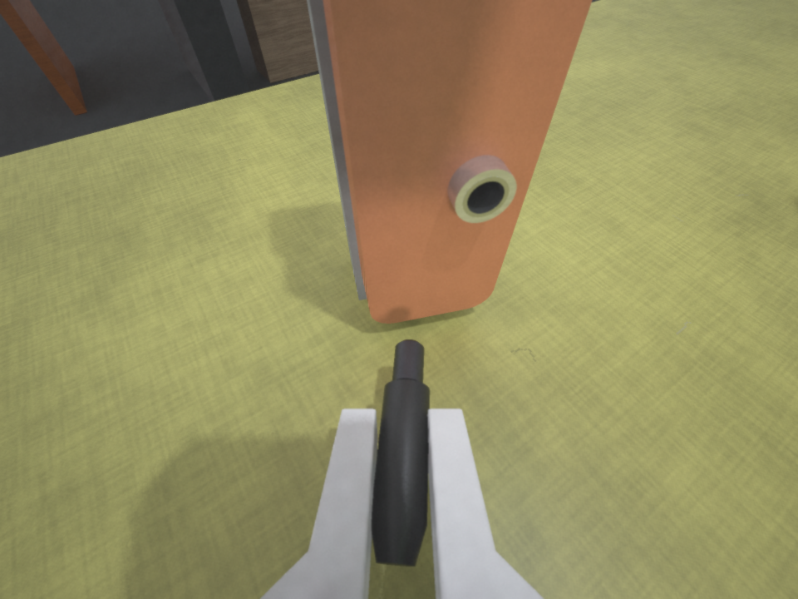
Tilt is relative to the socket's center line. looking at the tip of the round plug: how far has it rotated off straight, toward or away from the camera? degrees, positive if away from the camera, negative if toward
+8.4°
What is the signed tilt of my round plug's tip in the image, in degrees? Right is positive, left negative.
15.2°
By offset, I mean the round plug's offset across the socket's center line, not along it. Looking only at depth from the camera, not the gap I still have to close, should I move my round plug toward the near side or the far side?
Toward the near side.
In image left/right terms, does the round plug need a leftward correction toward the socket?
No
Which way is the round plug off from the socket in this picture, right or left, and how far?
Left, 31.5 mm
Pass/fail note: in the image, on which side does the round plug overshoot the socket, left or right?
Left
